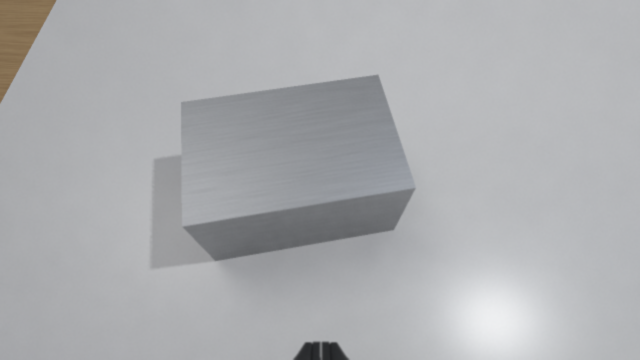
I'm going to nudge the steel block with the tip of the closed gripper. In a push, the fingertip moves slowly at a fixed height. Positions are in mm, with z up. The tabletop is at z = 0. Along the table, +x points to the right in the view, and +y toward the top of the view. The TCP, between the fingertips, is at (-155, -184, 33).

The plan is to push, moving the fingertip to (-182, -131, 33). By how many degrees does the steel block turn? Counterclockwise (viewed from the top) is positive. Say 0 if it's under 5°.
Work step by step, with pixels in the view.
The push goes from (321, 357) to (246, 197).
In the view, it goes mostly up.
The center of mass is at (294, 170). Projected to the push's height, it's at (292, 156).
The push's line passes left of the center of mass.
Pushing up, left of the center of mass, turns it clockwise.
Answer: -16
